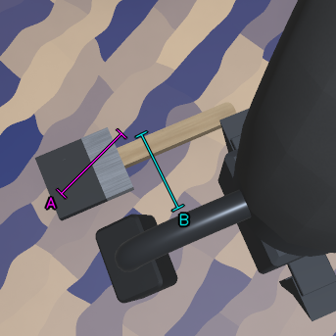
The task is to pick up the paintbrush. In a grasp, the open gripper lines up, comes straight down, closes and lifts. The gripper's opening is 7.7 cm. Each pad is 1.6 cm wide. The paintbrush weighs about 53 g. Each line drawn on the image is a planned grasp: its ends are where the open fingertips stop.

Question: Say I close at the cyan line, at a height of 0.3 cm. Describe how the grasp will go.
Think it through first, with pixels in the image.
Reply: Open fingertips: (141, 134) and (178, 207)
Way in: clear.
The fingers overlap it by 0.9 cm from their tips.
Width at the pads: 2.2 cm
Once gripped, the pads press on it head-on.
Weight: about 53 g
Center of mass: (118, 159), 2.9 cm horizontally from the middle of where it's gripped
The pads can hold that.
Answer: It's held firmly, and lifts cleanly.
